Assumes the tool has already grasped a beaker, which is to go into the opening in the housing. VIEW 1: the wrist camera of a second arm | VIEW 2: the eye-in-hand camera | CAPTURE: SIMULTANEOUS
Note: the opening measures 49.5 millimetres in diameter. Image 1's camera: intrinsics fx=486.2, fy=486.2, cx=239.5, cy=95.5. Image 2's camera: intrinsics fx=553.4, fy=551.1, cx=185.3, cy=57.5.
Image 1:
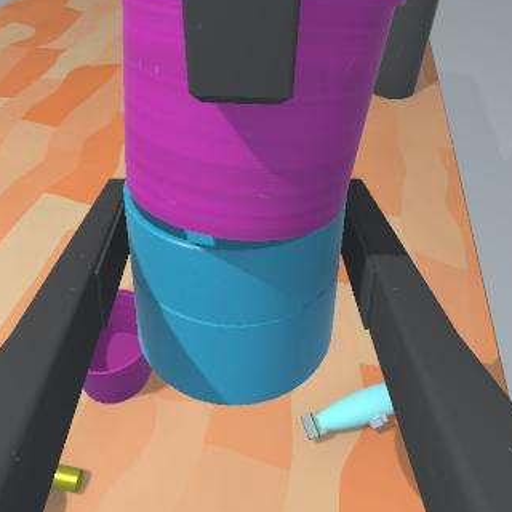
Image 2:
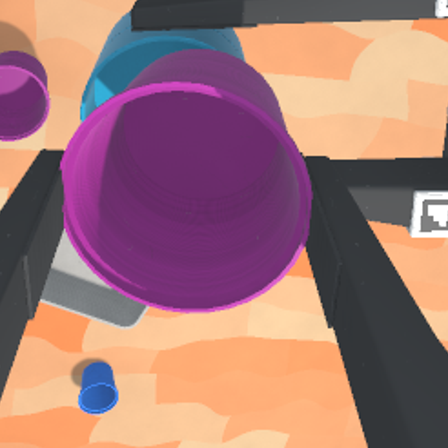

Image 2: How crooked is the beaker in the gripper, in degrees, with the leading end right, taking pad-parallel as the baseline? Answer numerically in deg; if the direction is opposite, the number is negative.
6
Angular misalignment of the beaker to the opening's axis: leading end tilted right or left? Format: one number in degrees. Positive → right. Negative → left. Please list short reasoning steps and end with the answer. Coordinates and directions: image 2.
Leading end at [200, 127]
30 mm back along its center line: [188, 175]
If it were straight, that would be at [202, 187]
The difference has a component of 14.2 px left
At about 4.29 px/mm, that's 14.2 / 4.29 = 3.3 mm
Its back end leans asin(3.3 / 30) = 6° that way, so its leading end points right
Answer: 6
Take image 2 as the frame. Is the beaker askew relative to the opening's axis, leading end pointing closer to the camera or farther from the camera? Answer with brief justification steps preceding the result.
If it were straight, the beaker would be seen about 28° from end-on
It's seen about 23° from end-on
Its back end leans 28 - 23 = 5° closer to the camera, so its leading end points farther from the camera
Answer: farther
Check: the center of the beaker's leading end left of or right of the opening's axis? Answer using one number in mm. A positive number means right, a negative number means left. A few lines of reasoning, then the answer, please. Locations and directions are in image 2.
Leading end at [200, 127], opening at [168, 119]
Gap along the axis ≈ 5.6 mm
Pushed straight in, it lands at [200, 118]
Its miss has a component of 32.0 px right
Scale that way ≈ 3.4 px/mm
Offset = 32.0 / 3.4 = 9.4 mm
Answer: 9.4
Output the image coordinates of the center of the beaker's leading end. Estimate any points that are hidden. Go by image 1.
[235, 178]
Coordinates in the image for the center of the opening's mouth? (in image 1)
[235, 177]
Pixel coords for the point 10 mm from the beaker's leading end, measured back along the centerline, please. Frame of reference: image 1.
[240, 135]
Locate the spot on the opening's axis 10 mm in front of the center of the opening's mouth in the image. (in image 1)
[235, 139]
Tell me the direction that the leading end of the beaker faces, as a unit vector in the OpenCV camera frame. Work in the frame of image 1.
[-0.11, 0.95, 0.29]
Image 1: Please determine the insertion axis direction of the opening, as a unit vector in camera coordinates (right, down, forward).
[-0.01, 0.92, 0.39]
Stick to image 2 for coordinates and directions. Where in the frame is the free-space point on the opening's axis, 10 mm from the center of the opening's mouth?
[166, 136]
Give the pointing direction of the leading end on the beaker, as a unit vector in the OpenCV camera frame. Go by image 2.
[0.12, -0.26, 0.96]
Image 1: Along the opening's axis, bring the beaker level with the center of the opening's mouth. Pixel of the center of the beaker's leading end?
[235, 200]
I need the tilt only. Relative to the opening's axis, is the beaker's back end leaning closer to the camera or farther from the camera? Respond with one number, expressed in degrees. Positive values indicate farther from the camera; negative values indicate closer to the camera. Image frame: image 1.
6
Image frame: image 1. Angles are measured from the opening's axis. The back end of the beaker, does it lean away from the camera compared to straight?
Yes
